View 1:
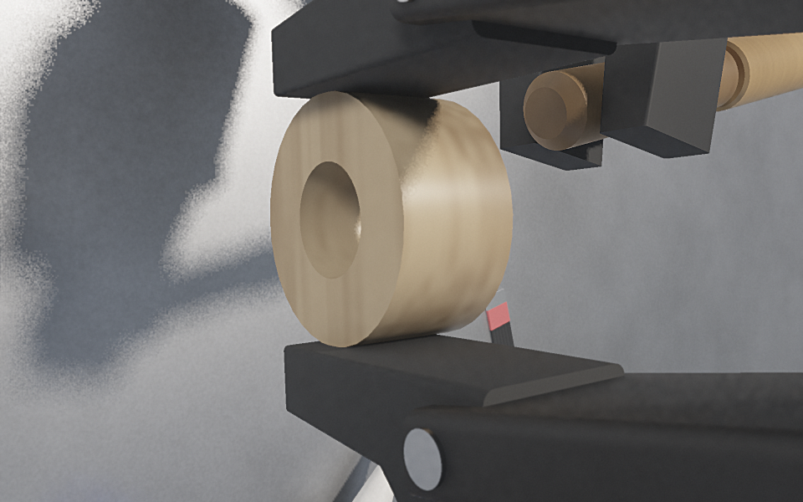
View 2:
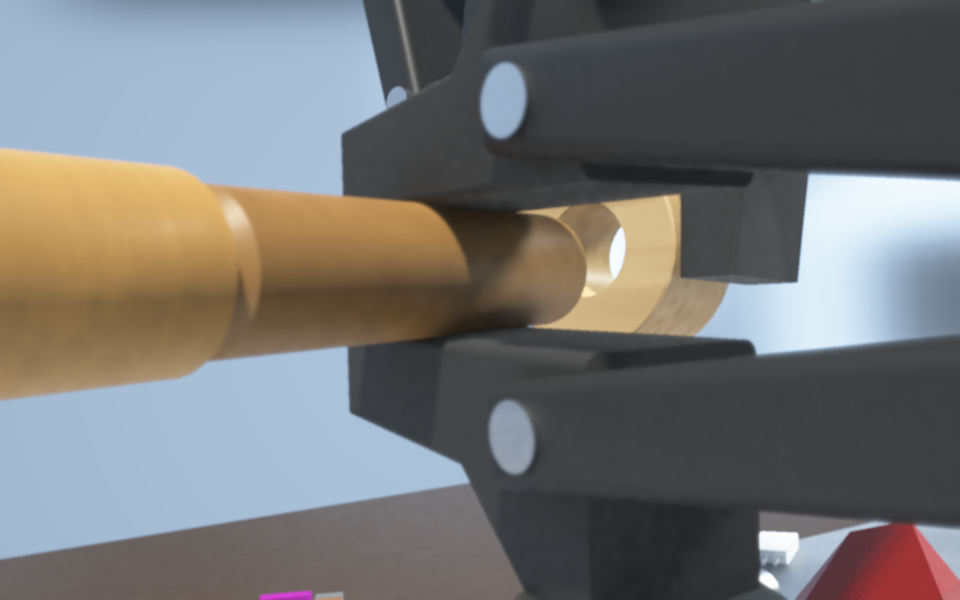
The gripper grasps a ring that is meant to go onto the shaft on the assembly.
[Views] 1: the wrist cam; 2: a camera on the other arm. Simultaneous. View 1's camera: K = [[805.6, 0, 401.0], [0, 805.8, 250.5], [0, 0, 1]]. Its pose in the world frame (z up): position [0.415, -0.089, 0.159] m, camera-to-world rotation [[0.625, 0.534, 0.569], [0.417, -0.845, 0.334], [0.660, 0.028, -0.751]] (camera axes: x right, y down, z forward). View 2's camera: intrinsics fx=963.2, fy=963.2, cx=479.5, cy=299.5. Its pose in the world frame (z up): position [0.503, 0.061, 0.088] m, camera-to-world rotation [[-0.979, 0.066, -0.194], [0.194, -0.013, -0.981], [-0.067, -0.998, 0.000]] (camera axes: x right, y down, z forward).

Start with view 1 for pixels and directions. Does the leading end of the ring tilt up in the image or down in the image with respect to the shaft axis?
down

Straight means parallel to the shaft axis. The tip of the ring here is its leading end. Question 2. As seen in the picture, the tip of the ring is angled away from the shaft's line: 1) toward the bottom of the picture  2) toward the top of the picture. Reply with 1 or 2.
1

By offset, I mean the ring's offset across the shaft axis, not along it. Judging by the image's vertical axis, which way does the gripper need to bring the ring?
Up

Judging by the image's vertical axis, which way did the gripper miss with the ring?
Down

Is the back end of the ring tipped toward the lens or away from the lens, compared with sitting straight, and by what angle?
Away from the lens, 3°

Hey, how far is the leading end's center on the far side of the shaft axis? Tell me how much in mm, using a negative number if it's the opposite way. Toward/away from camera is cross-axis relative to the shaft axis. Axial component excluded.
-2.0
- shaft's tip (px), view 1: x=545, y=113
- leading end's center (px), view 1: x=433, y=216
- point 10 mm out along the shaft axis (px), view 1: x=495, y=124
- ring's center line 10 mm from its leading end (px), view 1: x=358, y=219
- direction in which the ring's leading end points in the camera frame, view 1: [0.81, -0.05, 0.59]
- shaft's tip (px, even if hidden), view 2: x=546, y=270
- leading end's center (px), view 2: x=584, y=248
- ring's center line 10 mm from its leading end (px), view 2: x=630, y=254
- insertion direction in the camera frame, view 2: [-0.53, 0.03, -0.85]
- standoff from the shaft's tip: 25.9 mm
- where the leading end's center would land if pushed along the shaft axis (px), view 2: x=472, y=245
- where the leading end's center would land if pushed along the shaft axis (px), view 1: x=572, y=173

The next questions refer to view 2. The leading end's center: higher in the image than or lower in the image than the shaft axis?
higher

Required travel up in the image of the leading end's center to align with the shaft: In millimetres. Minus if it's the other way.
-2.4
